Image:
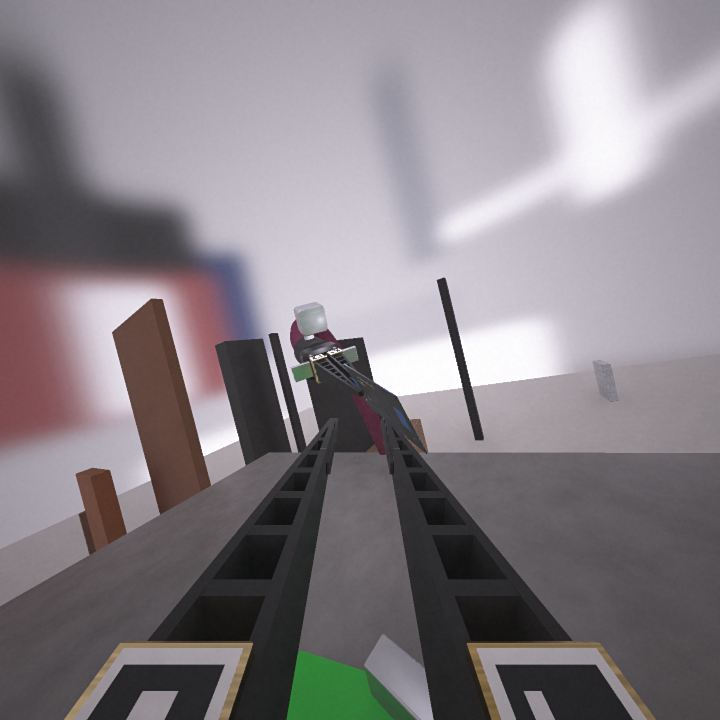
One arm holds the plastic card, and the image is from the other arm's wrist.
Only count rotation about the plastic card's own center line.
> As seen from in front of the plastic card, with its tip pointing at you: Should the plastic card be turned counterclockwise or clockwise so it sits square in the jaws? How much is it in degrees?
clockwise, 17°
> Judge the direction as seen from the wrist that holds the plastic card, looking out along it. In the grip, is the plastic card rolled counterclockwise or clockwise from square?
clockwise
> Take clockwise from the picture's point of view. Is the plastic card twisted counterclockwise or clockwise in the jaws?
counterclockwise
